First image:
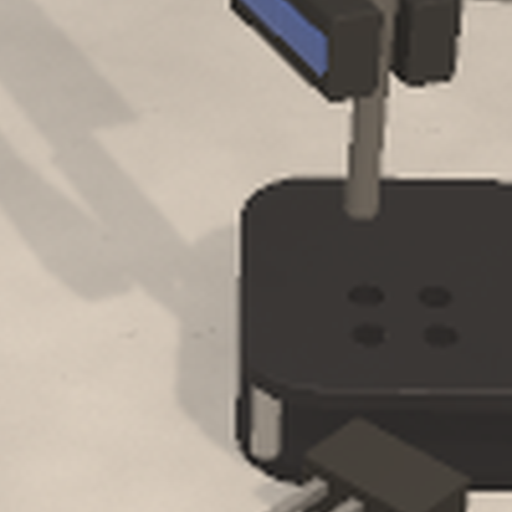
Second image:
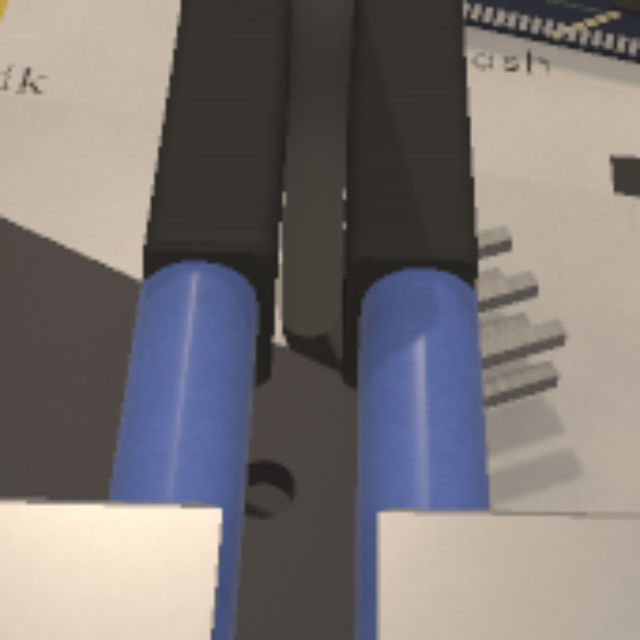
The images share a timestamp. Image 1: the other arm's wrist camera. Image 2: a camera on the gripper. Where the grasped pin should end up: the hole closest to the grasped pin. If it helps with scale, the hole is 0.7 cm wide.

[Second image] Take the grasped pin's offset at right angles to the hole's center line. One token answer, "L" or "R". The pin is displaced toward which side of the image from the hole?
R

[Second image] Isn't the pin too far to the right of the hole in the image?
Yes
